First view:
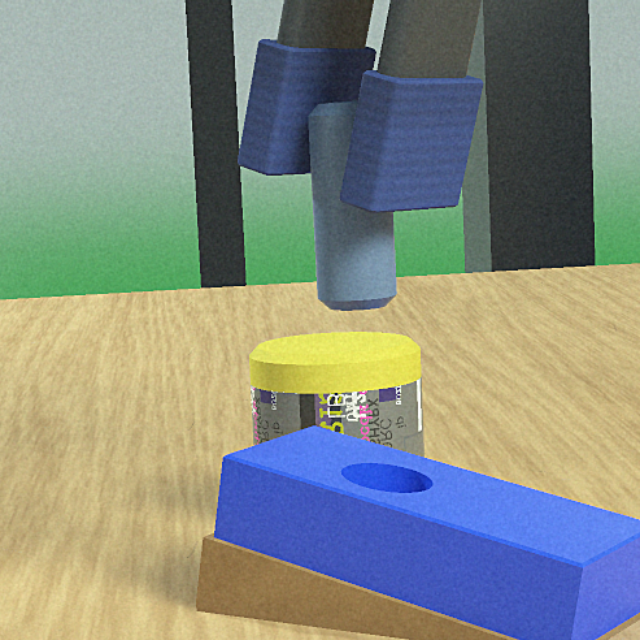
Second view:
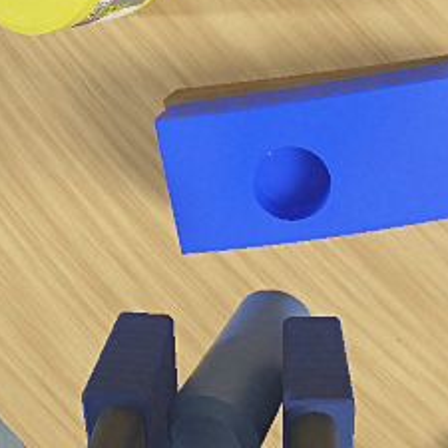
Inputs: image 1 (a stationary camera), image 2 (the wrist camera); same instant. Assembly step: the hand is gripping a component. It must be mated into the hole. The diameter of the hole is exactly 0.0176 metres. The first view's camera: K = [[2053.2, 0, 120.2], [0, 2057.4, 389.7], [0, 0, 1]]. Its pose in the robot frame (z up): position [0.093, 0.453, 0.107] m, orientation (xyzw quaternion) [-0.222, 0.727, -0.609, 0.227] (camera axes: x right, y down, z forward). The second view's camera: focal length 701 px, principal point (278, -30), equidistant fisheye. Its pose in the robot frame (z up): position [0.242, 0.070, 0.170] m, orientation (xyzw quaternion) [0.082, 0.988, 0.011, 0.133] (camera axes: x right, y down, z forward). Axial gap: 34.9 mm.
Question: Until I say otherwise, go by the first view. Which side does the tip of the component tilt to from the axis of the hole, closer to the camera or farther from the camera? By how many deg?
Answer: 5 degrees closer
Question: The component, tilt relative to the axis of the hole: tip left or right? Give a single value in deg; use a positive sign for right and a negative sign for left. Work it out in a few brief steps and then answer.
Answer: Tip at (357, 306)
30 mm back along its center line: (349, 140)
If it were straight, that would be at (378, 143)
The difference has a component of 29.8 px left
At about 5.62 px/mm, that's 29.8 / 5.62 = 5.3 mm
Its back end leans asin(5.3 / 30) = 10° that way, so its tip points right
=> 10
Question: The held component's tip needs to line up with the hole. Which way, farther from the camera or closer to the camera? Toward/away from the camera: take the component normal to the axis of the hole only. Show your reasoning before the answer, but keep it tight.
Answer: The first view: tip at (357, 306), hole at (387, 477)
The second view: tip at (277, 318), hole at (291, 184)
Let g be the gap along the axis, d the offset away from the first view's camera, and s the offset to the right in the first view
s ≈ -9.5 mm
In the first view it looks 29.9 mm out along the axis: 0.96 g + 0.29 d = 29.9
In the second view it looks 25.1 mm out along the axis: 0.32 g - 0.65 d - 0.69 s = 25.1
Solving: g = 34.6 mm, d = -11.5 mm
=> Farther
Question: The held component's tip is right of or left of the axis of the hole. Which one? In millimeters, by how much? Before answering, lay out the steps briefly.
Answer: Tip at (357, 306), hole at (387, 477)
Gap along the axis ≈ 34.9 mm
Pushed straight in, it lands at (334, 488)
Its miss has a component of 50.8 px left
Scale that way ≈ 5.34 px/mm
Offset = 50.8 / 5.34 = 9.5 mm
=> 9.5 mm left
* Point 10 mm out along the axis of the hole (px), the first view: (393, 427)
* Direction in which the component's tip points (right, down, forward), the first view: [0.07, 0.99, 0.15]
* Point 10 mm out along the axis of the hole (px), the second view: (288, 198)
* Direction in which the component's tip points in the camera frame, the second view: [0.27, -0.05, 0.96]
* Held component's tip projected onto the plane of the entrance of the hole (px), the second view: (288, 245)
